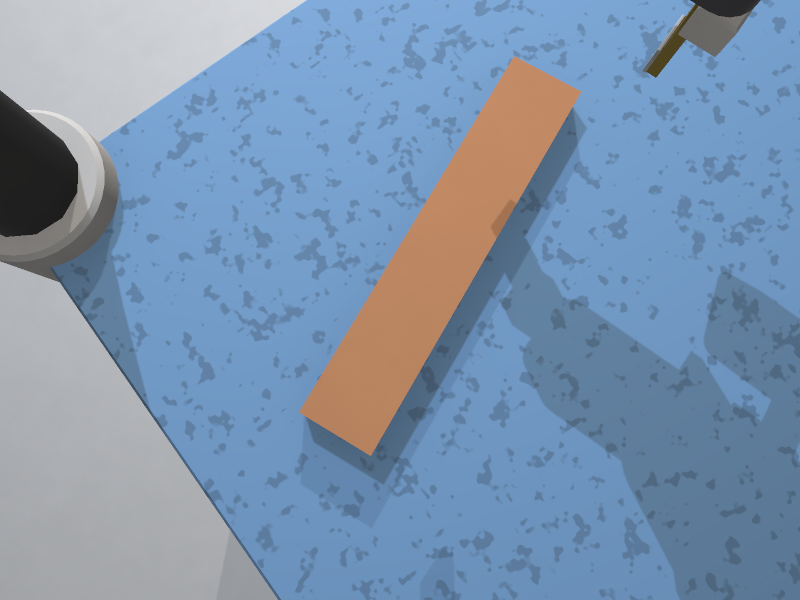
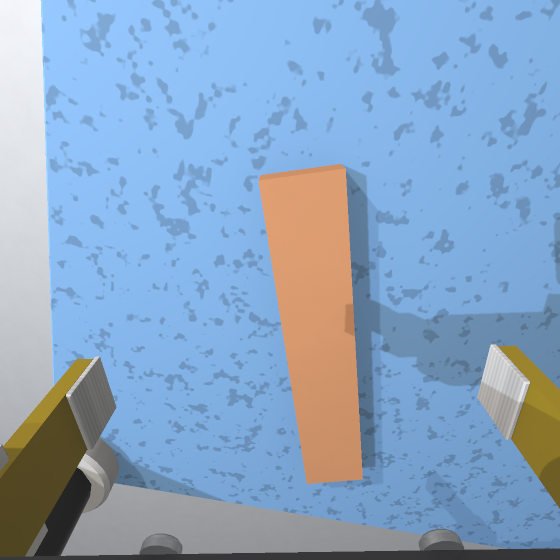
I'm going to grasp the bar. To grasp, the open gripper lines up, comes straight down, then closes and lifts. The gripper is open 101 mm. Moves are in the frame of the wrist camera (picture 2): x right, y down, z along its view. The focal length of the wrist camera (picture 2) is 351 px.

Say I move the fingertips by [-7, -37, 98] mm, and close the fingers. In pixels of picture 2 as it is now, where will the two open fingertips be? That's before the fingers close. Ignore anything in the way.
[182, 264] and [366, 257]

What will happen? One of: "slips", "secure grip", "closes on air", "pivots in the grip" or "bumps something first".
closes on air
